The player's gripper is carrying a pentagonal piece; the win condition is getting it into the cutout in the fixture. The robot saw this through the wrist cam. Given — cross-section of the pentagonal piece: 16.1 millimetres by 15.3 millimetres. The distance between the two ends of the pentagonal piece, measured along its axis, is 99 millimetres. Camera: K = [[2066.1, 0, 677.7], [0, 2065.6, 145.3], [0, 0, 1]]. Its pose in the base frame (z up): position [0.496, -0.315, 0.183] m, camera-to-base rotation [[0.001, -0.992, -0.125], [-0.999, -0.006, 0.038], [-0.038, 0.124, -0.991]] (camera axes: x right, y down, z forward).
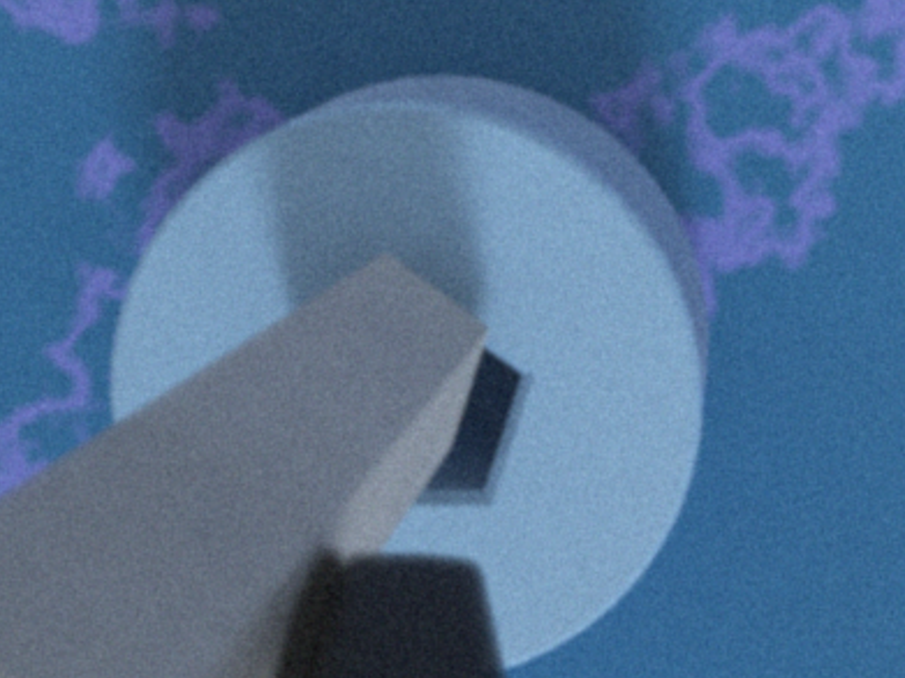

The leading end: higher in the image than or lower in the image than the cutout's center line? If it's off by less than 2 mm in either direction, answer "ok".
Higher
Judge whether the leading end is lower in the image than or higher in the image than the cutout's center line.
Higher
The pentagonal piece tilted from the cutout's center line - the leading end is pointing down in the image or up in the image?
Down
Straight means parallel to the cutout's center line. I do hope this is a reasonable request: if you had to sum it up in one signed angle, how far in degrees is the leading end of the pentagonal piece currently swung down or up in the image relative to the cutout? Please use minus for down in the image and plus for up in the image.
-4.2°
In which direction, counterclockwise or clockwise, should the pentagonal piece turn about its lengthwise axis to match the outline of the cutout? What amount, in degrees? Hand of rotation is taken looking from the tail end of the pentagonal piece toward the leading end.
0.0°
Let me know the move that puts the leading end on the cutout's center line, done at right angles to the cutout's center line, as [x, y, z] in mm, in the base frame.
[-4.4, -2.1, 0.0]
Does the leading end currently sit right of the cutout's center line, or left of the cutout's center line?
Left
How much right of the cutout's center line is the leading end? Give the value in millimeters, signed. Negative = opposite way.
-2
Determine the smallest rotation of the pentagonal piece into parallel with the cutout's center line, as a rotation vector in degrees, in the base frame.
[-1, -4, 0]
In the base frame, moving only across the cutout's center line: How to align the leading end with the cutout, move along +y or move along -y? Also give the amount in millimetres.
-y, 2 mm
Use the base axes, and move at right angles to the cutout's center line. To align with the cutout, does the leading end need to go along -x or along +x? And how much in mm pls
-x, 4 mm
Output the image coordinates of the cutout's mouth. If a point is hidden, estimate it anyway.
(418, 408)
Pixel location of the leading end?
(387, 359)
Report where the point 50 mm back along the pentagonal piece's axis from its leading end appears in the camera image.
(238, 501)
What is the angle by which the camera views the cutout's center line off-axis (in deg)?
17.1°
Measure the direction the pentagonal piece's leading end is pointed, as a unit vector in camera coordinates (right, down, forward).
[0.02, -0.05, 1.00]
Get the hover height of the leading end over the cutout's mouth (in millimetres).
2 mm
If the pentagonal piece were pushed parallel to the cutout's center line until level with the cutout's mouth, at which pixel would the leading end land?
(391, 354)
